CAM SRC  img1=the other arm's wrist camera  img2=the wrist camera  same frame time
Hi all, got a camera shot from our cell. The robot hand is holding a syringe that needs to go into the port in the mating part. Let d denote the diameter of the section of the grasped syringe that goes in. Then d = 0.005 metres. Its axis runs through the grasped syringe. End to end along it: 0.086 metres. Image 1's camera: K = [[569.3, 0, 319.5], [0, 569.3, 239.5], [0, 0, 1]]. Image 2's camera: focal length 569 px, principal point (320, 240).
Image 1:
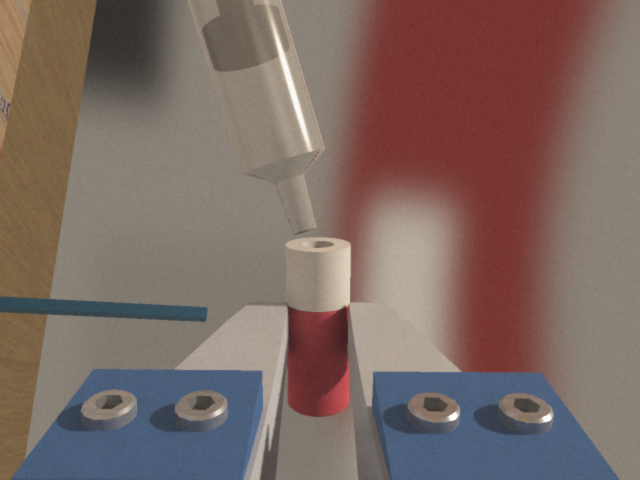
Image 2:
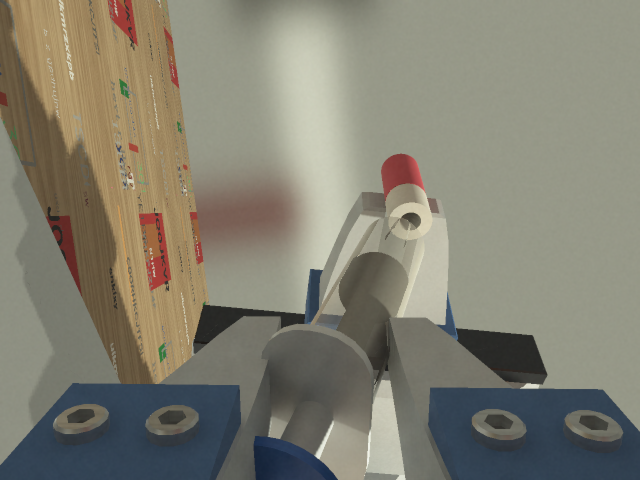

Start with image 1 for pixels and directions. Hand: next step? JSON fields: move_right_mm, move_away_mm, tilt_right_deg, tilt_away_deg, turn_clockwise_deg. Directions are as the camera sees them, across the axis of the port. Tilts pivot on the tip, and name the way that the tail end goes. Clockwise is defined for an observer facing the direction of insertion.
{"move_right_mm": 2.2, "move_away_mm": 0.1, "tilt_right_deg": 17, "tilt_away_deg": -7, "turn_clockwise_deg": 0}
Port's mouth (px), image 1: (318, 244)
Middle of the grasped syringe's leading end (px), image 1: (304, 231)
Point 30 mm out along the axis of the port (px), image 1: (318, 58)
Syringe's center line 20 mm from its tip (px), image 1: (269, 115)
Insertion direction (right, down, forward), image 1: [0.00, 0.98, 0.22]
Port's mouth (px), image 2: (410, 221)
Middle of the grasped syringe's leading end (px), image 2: (402, 225)
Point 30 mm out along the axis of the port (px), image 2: (426, 296)
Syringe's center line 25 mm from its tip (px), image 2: (381, 270)
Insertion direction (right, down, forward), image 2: [0.02, -0.54, 0.84]
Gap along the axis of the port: 2 mm
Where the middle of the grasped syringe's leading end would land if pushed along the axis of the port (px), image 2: (401, 221)
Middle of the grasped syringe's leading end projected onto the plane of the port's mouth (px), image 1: (305, 244)

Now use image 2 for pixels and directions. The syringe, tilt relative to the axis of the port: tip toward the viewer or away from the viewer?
Away

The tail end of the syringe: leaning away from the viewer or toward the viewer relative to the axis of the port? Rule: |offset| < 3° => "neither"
Toward

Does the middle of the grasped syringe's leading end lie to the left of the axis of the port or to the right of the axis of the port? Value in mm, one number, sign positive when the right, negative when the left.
-2
